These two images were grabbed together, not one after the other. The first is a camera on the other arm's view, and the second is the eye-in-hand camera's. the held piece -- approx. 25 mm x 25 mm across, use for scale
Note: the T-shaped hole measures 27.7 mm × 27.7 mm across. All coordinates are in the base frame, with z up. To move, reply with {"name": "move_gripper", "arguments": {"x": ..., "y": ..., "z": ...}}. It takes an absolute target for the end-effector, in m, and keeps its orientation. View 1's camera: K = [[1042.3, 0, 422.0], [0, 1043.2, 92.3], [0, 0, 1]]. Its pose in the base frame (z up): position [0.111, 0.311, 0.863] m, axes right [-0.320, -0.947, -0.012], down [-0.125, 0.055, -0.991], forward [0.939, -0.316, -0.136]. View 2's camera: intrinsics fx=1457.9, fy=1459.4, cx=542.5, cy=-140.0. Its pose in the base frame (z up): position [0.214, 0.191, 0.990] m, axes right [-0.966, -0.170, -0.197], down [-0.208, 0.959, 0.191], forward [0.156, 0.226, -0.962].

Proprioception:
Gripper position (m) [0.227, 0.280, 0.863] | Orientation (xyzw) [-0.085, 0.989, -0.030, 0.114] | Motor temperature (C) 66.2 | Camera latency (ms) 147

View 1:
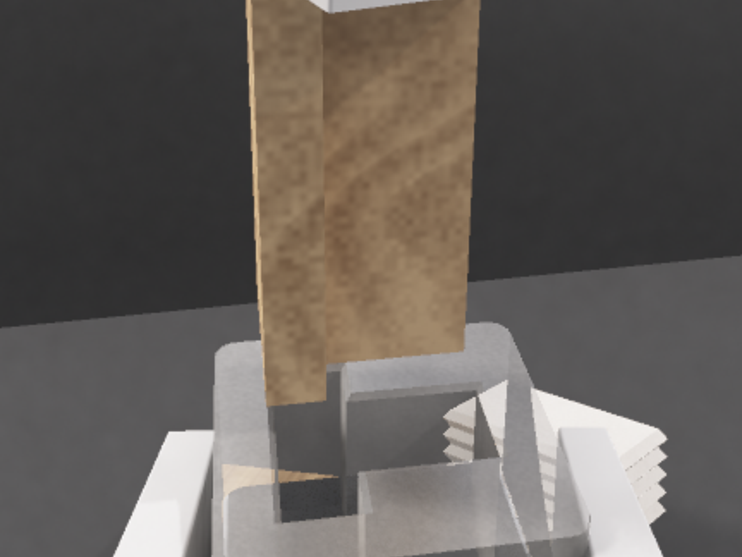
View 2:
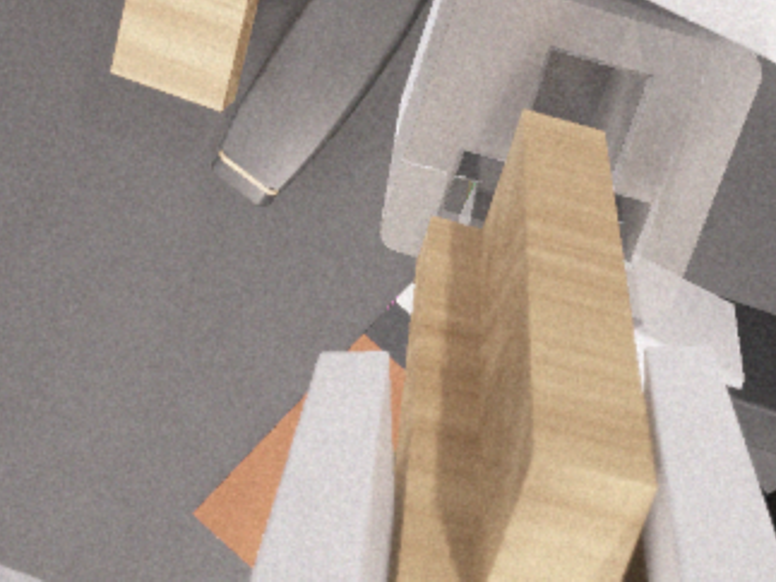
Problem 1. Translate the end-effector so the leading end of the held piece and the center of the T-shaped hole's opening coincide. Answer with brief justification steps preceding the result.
Now at [0.227, 0.280, 0.863]
Move by [-0.002, -0.002, -0.012]
x: 0.227 - 0.002 = 0.225
y: 0.280 - 0.002 = 0.278
z: 0.863 - 0.012 = 0.851
Answer: {"name": "move_gripper", "arguments": {"x": 0.225, "y": 0.278, "z": 0.851}}
